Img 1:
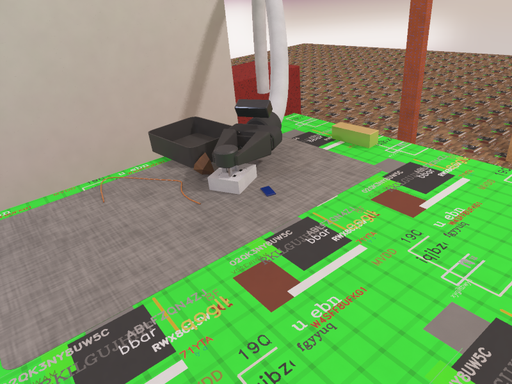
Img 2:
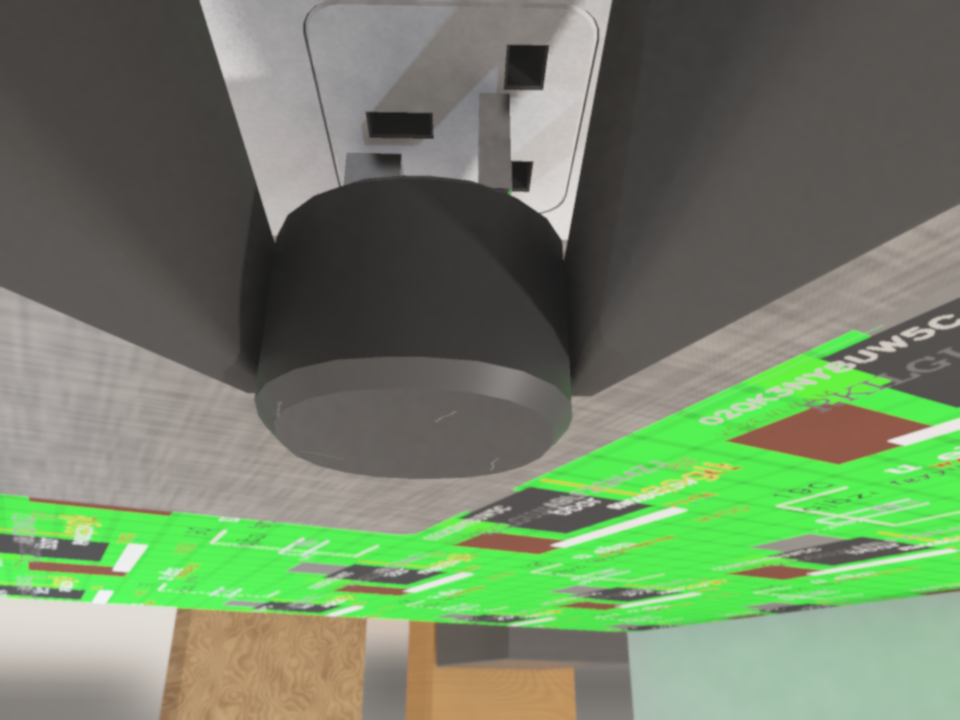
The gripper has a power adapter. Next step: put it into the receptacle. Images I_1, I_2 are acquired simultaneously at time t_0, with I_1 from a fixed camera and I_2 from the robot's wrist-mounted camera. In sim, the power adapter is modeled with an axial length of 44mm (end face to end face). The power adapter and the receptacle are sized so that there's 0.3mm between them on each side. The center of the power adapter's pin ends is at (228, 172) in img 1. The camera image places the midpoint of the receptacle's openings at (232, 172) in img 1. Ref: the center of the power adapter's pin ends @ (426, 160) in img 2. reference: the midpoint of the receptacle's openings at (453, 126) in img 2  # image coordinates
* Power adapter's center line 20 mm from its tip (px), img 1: (227, 161)
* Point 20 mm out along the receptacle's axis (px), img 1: (231, 161)
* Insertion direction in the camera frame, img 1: [0.09, 0.88, 0.47]
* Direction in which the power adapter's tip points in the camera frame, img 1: [0.09, 0.88, 0.47]
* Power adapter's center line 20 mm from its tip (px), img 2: (422, 276)
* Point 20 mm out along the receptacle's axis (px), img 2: (450, 244)
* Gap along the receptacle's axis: 1.6 mm
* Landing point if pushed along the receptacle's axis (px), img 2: (426, 151)
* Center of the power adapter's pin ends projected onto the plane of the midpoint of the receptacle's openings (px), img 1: (229, 173)
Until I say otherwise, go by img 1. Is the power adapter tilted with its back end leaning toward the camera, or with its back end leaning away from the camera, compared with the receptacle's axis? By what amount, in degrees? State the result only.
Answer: 0°
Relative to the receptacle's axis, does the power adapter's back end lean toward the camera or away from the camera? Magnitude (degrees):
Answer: 0°
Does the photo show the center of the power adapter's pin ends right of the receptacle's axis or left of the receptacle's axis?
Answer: Left
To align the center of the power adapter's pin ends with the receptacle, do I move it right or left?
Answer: Right
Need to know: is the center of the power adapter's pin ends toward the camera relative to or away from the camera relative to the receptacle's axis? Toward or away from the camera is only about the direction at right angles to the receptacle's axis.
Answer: Toward
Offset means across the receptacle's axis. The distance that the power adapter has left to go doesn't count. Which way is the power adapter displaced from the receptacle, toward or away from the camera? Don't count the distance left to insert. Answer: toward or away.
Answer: toward
